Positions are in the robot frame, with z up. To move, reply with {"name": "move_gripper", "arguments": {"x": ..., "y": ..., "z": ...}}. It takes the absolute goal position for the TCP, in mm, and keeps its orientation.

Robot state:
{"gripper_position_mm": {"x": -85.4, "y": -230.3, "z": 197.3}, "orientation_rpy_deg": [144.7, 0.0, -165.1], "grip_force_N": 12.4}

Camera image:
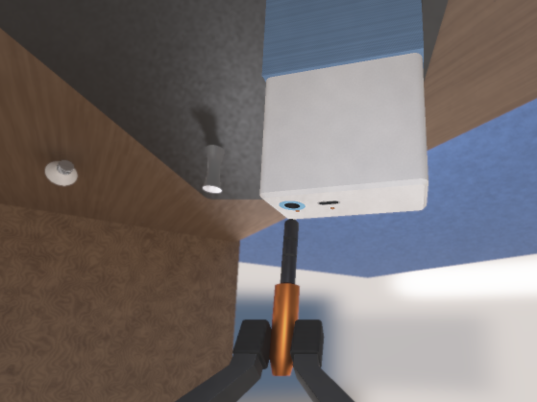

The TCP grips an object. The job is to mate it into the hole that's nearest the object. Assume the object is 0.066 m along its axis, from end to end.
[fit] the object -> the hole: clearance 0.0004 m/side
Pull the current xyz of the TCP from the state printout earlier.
{"x": -85.4, "y": -230.3, "z": 197.3}

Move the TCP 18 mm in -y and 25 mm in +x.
{"name": "move_gripper", "arguments": {"x": -60.4, "y": -248.3, "z": 197.3}}
